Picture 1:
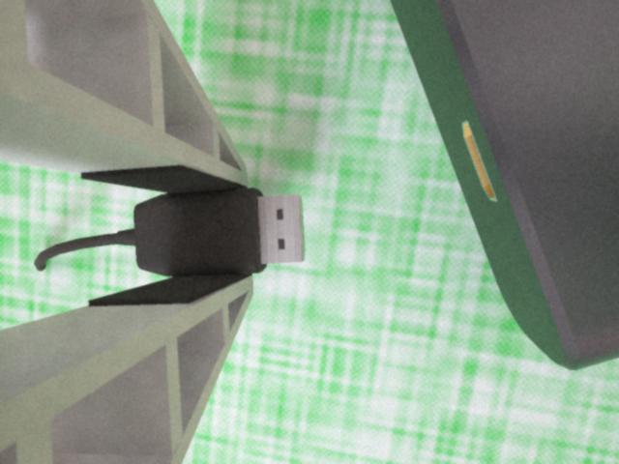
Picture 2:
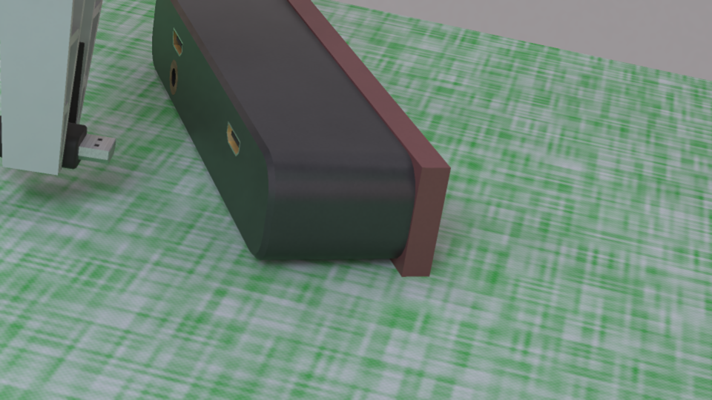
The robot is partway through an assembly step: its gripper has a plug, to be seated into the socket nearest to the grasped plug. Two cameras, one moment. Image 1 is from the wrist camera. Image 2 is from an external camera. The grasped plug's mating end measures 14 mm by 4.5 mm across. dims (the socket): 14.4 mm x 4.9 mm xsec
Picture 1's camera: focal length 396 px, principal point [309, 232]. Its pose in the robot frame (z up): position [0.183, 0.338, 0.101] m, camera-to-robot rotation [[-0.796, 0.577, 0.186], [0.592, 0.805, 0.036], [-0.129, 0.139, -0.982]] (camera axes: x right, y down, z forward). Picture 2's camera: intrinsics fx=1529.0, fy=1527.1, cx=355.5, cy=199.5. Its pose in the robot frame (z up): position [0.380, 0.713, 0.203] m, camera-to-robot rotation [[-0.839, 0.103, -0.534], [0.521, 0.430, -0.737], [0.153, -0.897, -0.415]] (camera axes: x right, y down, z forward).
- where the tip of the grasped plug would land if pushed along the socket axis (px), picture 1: [470, 160]
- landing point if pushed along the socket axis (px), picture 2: [231, 153]
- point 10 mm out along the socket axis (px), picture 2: [200, 139]
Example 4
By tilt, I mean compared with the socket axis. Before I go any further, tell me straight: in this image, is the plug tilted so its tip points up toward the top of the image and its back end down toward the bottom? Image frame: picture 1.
No
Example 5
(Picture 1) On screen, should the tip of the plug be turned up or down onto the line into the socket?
up
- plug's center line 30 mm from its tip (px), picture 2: [9, 136]
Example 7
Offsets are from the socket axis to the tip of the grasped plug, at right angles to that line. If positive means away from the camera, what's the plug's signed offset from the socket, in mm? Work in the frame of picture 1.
+5 mm
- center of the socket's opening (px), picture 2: [233, 140]
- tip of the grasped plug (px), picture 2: [112, 152]
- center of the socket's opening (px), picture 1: [477, 161]
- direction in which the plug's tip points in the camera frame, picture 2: [0.99, 0.15, 0.05]
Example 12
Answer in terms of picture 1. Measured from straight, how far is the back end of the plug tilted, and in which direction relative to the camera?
2°, toward the camera
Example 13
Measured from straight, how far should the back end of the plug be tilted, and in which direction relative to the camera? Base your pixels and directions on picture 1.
2°, away from the camera
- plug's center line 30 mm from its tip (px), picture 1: [168, 235]
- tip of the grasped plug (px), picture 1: [302, 228]
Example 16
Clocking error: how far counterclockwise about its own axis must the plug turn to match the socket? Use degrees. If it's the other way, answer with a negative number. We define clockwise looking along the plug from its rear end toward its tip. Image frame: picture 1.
-7
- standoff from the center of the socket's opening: 36 mm
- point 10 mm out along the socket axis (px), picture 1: [425, 182]
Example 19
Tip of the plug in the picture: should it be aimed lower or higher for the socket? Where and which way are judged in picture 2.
higher
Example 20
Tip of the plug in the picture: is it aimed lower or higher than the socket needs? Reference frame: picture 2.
lower
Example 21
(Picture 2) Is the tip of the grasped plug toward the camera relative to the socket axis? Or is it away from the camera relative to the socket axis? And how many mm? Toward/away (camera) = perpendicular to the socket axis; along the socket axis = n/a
away, 2 mm
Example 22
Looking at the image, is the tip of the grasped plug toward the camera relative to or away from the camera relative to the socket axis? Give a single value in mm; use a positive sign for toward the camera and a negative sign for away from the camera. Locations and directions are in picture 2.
-2
